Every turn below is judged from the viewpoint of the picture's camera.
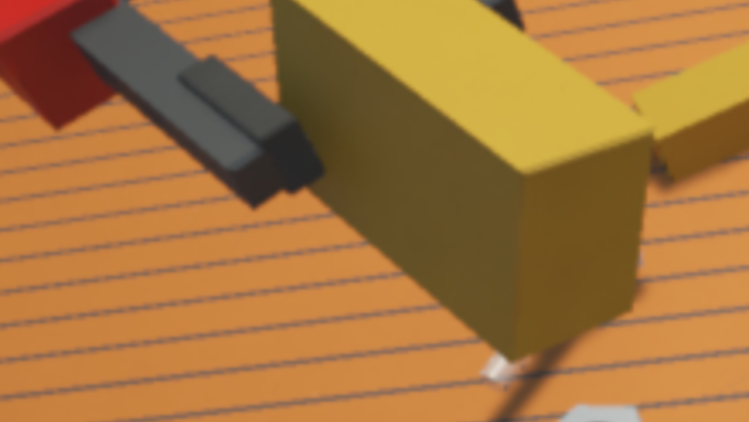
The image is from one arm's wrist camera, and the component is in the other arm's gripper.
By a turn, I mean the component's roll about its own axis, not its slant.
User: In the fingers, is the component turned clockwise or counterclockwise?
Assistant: Clockwise
